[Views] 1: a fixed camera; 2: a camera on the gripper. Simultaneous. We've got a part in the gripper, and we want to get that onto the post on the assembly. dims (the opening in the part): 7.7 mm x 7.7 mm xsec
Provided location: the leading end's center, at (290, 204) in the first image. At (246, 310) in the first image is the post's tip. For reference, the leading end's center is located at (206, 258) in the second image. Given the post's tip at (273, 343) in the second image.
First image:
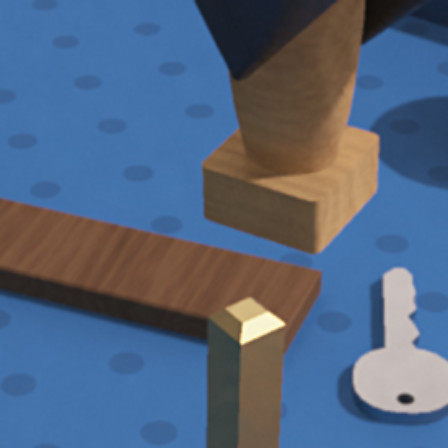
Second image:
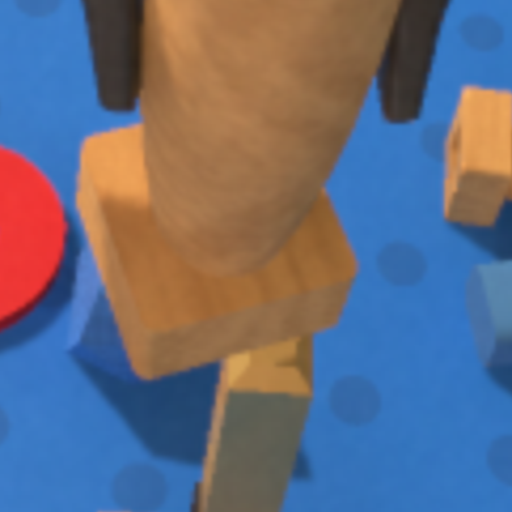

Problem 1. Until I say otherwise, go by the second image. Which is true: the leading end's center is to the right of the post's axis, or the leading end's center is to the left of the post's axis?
Left
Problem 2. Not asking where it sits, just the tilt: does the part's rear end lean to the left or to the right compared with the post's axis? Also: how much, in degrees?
3° right
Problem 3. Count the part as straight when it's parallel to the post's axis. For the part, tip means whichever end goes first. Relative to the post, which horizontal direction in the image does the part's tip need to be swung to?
Right
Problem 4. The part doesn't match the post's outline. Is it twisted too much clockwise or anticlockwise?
anticlockwise
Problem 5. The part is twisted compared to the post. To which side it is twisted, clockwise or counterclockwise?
Counterclockwise
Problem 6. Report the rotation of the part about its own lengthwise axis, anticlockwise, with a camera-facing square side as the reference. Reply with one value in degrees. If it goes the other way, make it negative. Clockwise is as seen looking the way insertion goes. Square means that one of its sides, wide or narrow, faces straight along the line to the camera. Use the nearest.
31
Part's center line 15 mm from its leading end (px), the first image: (291, 104)
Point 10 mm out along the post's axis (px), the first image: (248, 248)
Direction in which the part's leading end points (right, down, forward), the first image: [0.06, 0.75, 0.65]
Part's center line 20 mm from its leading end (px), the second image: (238, 119)
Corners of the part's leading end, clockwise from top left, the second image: (72, 193), (268, 146), (344, 326), (137, 384)
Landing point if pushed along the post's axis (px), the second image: (194, 339)
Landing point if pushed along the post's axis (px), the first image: (286, 292)
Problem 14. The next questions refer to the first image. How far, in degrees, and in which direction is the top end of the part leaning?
2° to the left
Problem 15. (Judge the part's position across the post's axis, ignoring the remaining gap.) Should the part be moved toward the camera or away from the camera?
toward the camera
